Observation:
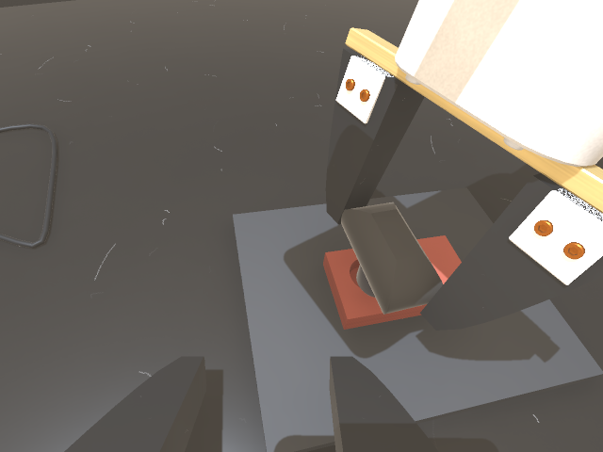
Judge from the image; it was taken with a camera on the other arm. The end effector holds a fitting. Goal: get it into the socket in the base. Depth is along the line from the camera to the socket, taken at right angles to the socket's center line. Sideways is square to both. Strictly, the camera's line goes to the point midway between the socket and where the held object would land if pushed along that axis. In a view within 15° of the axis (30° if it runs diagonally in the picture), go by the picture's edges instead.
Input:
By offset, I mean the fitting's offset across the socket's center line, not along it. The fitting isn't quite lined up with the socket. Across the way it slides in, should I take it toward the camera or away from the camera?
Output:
away
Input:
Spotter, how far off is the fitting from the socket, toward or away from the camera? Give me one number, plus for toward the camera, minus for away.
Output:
+4 mm
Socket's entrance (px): [369, 273]
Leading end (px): [376, 280]
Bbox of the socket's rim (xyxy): [349, 257, 389, 291]
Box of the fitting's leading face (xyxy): [357, 265, 395, 297]
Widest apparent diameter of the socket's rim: 41 px
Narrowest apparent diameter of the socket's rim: 32 px
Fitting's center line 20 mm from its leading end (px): [388, 252]
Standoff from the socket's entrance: 2 mm
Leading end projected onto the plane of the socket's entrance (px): [375, 283]
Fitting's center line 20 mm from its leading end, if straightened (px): [388, 253]
